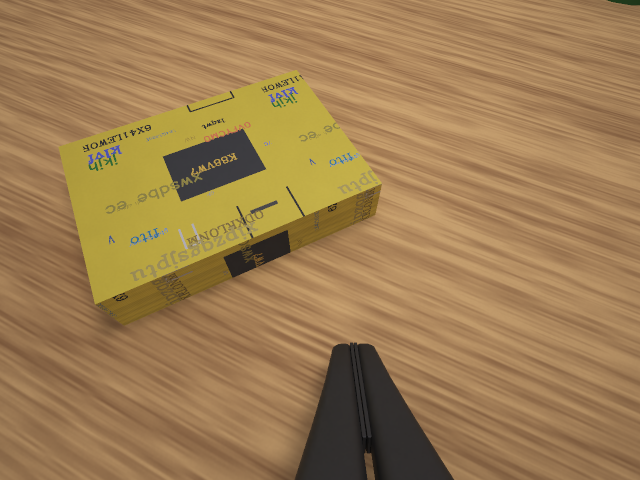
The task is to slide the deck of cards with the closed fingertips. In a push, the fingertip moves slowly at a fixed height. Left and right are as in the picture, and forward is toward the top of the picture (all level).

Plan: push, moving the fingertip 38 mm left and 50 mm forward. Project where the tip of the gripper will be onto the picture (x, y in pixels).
[239, 207]

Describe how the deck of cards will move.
It slides along with almost no turn.
